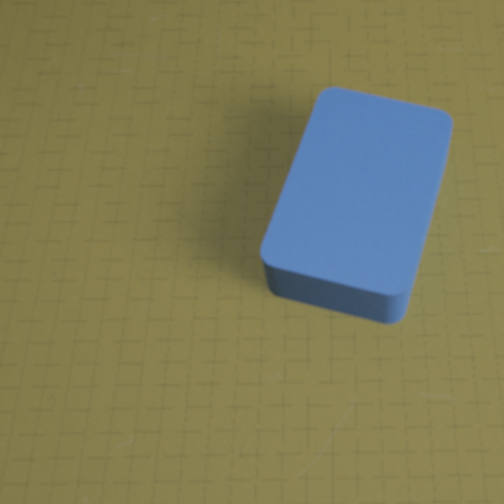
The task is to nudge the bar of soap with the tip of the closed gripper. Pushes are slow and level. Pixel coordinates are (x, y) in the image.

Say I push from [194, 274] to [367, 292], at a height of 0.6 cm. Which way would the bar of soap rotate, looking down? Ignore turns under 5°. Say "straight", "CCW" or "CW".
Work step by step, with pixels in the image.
In the image, it goes mostly right.
The center of mass is at [360, 201]. Projected to the push's height, it's at [360, 210].
The push's line passes below the center of mass.
Pushing right, below the center of mass, turns it counterclockwise.
Answer: CCW
